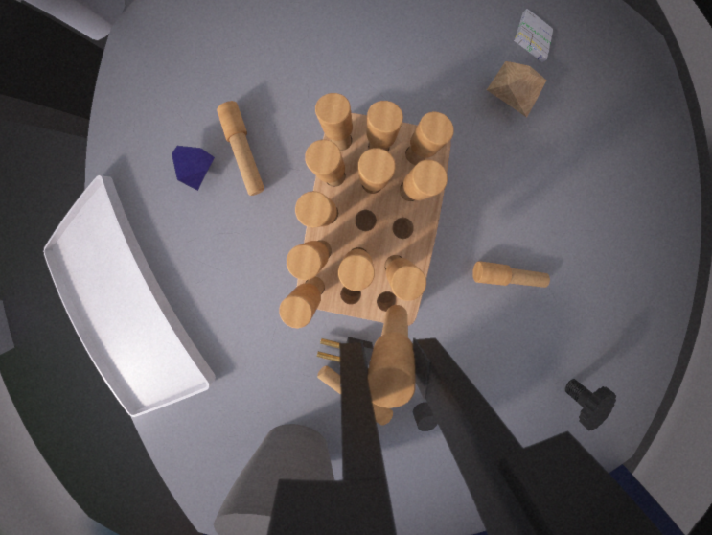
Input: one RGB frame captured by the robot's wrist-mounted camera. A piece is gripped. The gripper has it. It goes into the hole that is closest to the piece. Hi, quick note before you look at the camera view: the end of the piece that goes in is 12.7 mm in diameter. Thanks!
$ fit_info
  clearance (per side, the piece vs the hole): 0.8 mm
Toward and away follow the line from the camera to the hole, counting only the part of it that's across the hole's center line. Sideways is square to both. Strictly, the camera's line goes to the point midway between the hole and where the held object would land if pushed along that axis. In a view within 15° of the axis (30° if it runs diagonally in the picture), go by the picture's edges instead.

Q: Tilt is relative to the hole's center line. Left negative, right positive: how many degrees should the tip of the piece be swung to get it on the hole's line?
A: -7°
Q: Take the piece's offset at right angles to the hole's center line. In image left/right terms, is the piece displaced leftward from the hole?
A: No
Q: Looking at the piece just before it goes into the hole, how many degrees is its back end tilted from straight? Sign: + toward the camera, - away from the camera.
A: +3°
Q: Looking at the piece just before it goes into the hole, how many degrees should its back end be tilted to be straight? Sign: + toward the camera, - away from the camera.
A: -3°
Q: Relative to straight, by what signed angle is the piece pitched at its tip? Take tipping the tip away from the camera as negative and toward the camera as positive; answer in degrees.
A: -3°
